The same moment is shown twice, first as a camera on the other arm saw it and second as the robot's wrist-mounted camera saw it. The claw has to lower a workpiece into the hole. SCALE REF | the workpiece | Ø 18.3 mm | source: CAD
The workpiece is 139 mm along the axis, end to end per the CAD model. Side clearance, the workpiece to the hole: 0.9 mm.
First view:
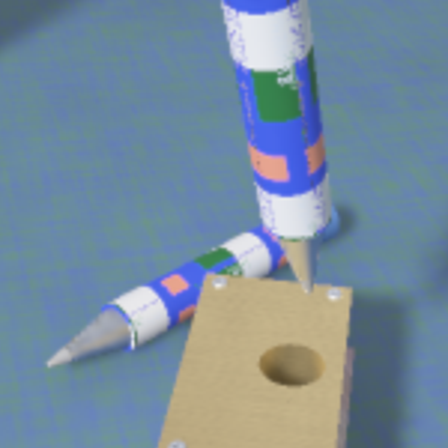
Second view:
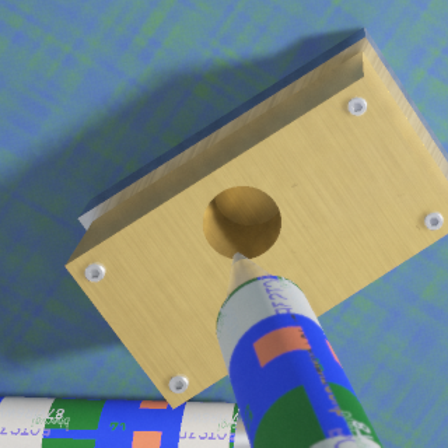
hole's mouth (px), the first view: [292, 364]
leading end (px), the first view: [308, 291]
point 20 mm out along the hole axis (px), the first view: [295, 311]
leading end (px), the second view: [237, 256]
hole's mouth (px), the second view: [242, 223]
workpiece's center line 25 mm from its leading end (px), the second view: [258, 308]
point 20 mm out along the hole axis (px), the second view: [233, 258]
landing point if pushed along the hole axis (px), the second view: [250, 202]
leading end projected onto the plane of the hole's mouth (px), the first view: [302, 376]
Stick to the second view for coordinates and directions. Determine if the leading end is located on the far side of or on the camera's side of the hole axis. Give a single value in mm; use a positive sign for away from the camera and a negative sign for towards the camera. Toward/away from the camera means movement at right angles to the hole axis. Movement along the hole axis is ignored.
-6
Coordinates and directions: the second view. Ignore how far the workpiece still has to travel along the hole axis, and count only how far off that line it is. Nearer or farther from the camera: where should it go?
farther
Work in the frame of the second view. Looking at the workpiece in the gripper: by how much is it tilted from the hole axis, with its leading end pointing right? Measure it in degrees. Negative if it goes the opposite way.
-15
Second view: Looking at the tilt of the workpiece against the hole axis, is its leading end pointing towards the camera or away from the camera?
away
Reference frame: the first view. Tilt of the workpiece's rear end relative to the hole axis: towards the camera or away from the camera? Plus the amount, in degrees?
13° towards
